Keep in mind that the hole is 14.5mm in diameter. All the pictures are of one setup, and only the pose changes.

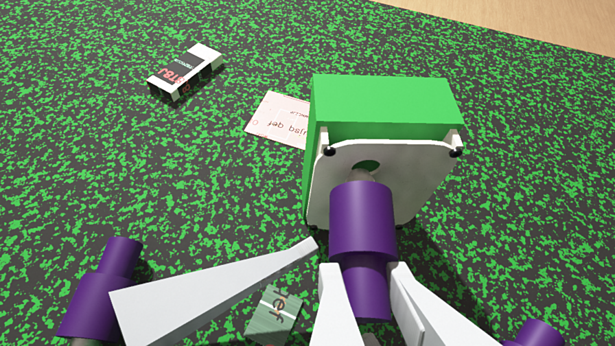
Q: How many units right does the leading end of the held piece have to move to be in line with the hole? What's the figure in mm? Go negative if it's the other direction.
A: 3.5
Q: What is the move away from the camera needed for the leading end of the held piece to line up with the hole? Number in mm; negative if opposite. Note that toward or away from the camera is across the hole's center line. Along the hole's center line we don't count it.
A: -0.4
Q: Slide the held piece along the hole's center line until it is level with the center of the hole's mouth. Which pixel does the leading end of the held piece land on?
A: (359,170)
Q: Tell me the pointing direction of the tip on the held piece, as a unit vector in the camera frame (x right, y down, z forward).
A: [0.05, -0.86, 0.51]

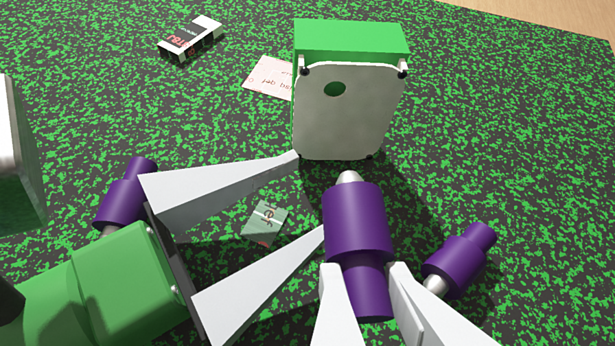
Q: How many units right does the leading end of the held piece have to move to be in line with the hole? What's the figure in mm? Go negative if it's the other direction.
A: -1.5
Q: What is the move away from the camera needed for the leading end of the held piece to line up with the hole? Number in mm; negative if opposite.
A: 5.7
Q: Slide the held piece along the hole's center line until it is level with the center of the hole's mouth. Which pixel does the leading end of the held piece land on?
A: (336,82)
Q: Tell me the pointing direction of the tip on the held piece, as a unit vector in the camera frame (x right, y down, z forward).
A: [-0.04, -0.83, 0.55]

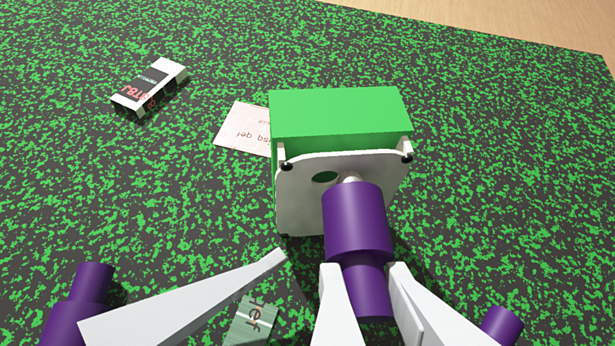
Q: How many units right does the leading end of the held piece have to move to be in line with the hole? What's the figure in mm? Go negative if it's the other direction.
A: -11.8
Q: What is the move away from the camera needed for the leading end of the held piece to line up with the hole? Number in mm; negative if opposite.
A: 2.3
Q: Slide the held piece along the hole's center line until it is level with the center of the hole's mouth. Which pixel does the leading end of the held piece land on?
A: (347,171)
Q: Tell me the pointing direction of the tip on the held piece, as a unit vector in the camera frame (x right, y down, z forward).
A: [-0.04, -0.83, 0.55]

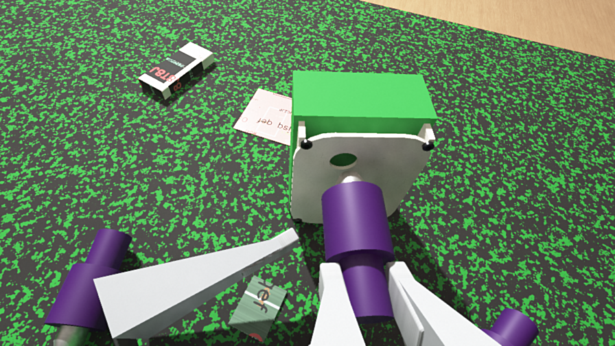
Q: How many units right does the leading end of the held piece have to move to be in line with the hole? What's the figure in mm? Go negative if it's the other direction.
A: -1.8
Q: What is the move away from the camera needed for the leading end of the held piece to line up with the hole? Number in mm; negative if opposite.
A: -1.0
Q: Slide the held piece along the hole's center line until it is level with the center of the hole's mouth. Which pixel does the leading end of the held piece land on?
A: (347,162)
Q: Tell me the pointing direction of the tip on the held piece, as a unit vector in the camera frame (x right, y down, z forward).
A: [-0.04, -0.83, 0.55]
